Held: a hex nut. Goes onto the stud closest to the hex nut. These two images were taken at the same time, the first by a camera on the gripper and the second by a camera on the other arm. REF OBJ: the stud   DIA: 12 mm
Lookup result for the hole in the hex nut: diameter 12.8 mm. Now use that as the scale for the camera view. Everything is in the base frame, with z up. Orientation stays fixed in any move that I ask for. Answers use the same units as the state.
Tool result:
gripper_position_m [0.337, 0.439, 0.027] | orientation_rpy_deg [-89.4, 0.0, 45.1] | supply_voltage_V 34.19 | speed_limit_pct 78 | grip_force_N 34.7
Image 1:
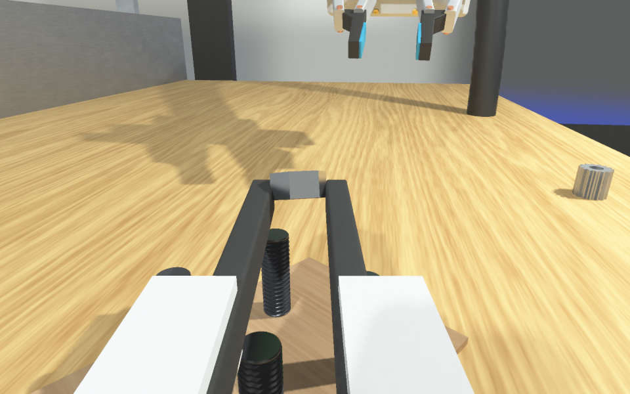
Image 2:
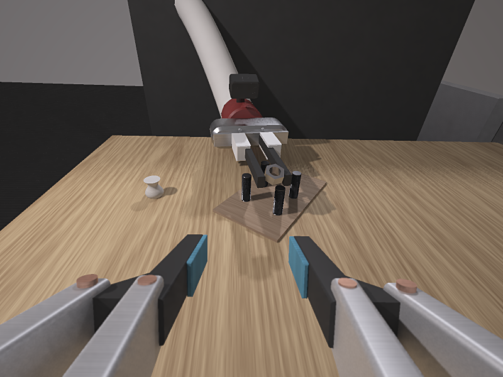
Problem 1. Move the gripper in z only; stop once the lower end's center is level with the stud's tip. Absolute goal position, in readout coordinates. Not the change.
[0.337, 0.439, 0.012]
